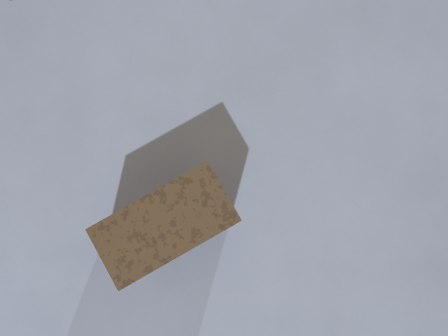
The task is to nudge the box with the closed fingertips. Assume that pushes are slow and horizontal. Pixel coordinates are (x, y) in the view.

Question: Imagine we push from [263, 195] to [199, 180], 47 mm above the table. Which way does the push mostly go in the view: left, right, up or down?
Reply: left

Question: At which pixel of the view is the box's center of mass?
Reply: [167, 220]

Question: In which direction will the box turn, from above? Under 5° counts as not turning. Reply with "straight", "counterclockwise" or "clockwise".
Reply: counterclockwise
